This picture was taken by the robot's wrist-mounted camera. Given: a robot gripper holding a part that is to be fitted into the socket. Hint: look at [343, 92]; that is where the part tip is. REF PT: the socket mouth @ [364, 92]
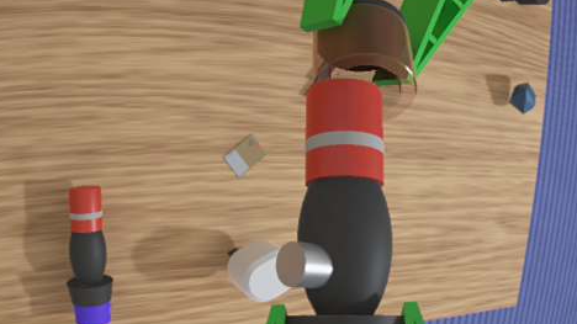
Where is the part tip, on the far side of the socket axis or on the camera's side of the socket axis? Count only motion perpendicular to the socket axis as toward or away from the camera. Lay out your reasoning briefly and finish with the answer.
Tip at [343, 92], socket at [364, 92]
Gap along the axis ≈ 7.1 mm
Pushed straight in, it lands at [343, 72]
Its miss has a component of 20.5 px towards the camera
Scale that way ≈ 2.75 px/mm
Offset = 20.5 / 2.75 = 7.5 mm
Answer: Camera's side
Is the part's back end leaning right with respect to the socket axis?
No
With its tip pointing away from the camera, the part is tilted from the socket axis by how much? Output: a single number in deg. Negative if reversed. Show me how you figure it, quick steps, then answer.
If it were straight, the part would be seen about 46° from end-on
It's seen about 67° from end-on
Its back end leans 67 - 46 = 21° away from the camera, so its tip points towards the camera
Answer: -21
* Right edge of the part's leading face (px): [380, 92]
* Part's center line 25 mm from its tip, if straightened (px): [347, 175]
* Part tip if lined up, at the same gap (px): [366, 112]
